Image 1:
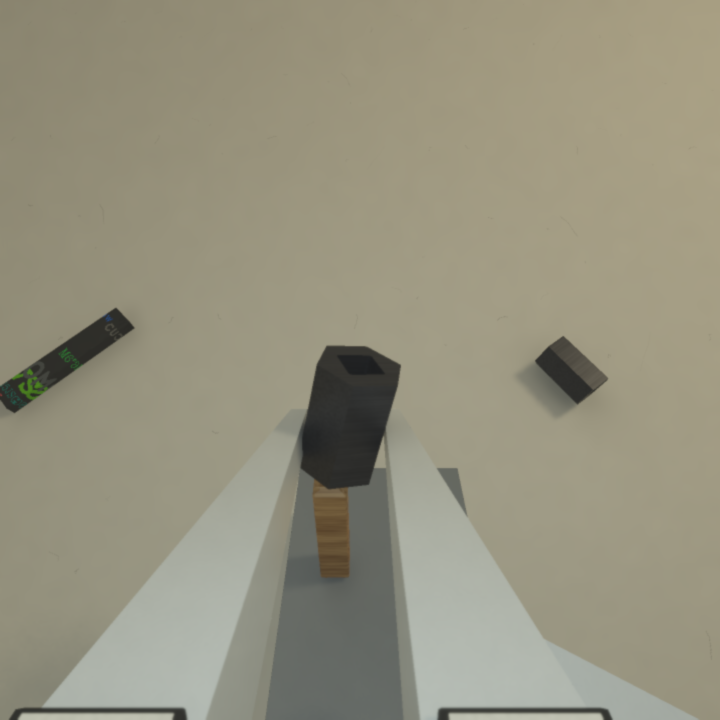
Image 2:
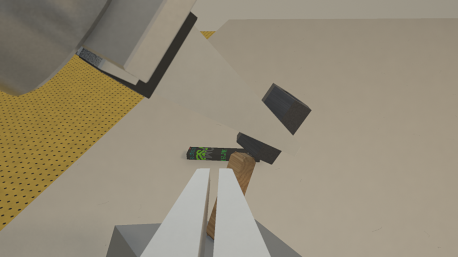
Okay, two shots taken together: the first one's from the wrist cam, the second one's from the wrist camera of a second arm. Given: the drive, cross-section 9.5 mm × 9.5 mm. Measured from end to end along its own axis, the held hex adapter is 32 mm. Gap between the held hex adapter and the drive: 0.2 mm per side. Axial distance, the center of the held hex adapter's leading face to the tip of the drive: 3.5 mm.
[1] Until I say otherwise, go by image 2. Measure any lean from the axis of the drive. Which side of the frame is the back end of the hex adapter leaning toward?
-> Right
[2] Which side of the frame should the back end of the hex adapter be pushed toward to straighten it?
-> Left
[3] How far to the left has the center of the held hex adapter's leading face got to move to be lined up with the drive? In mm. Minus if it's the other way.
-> 3
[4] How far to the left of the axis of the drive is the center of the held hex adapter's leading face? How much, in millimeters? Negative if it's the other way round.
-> -3
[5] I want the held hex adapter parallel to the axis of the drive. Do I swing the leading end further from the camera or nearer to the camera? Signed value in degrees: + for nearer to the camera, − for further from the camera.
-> 1.8
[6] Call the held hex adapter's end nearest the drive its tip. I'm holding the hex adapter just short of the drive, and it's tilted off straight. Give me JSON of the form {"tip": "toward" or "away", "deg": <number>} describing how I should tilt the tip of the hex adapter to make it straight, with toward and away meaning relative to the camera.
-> {"tip": "toward", "deg": 1.8}
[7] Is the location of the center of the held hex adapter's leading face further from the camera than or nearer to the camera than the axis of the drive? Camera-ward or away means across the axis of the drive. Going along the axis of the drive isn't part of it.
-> further
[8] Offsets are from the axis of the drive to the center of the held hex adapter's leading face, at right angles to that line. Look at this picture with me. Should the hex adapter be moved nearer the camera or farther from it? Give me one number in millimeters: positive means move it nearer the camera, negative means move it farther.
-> +1 mm
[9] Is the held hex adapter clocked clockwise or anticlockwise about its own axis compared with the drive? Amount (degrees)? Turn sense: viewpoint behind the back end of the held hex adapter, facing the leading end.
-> 20.8 degrees anticlockwise
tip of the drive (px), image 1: (330, 479)
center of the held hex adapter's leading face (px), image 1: (336, 462)
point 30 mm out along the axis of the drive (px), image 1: (324, 398)
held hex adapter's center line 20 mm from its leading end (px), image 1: (351, 403)
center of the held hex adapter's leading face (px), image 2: (253, 150)
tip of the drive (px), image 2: (244, 154)
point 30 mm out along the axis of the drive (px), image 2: (264, 96)
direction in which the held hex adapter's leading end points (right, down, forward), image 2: [-0.55, 0.81, 0.22]
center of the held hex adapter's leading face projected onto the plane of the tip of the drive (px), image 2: (251, 156)
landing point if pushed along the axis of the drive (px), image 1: (336, 470)
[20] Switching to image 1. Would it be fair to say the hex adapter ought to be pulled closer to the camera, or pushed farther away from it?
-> pulled
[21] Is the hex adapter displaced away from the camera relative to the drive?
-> Yes
